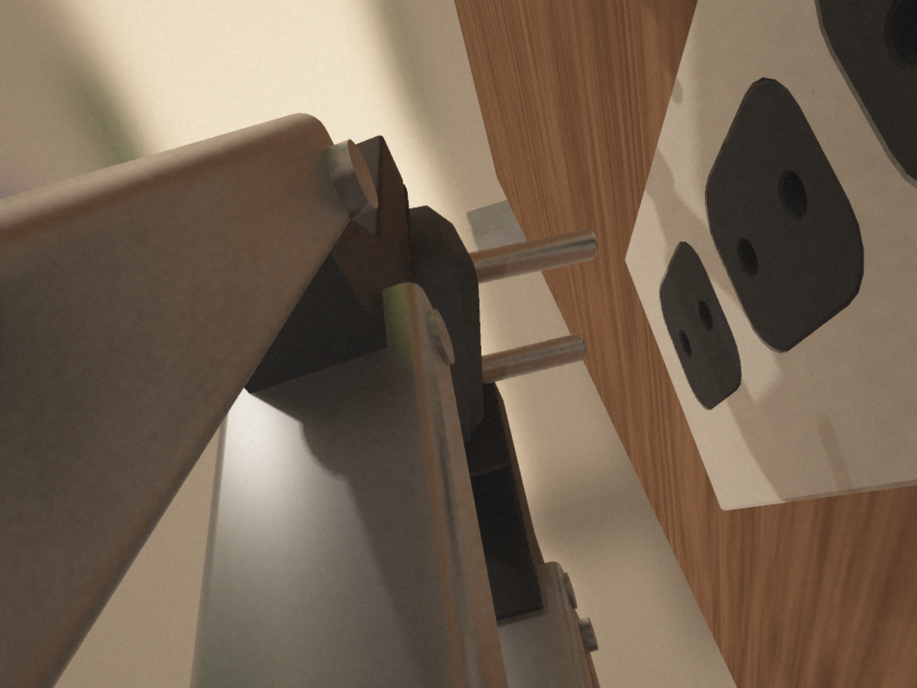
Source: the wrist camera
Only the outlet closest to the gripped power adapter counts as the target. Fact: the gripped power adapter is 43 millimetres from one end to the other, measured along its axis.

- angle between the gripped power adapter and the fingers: 81°
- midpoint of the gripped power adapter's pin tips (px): (587,298)

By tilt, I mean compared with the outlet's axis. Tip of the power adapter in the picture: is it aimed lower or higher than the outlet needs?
lower

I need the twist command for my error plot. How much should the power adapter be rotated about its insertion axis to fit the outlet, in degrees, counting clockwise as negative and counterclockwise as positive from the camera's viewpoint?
-29°

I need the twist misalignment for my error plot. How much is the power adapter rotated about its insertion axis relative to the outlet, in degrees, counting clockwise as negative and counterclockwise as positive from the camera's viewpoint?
29°
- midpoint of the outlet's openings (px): (767,229)
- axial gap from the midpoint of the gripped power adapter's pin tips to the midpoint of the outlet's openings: 25.6 mm

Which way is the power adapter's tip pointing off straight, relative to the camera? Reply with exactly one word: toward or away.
away

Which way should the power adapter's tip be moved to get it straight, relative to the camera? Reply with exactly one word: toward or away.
toward
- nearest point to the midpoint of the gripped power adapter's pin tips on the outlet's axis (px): (588,284)

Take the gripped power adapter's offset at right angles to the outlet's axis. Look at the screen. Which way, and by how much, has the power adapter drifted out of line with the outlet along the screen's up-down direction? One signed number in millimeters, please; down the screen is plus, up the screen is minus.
+1.9 mm
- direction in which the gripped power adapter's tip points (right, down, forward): [0.96, -0.22, 0.17]
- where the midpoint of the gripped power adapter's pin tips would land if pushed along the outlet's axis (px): (757,247)
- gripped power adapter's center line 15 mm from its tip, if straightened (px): (489,327)
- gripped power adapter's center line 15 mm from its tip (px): (489,320)

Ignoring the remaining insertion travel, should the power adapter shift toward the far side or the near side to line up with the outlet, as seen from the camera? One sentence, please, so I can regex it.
It should shift toward the near side.

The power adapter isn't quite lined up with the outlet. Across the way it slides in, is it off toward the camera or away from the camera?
away
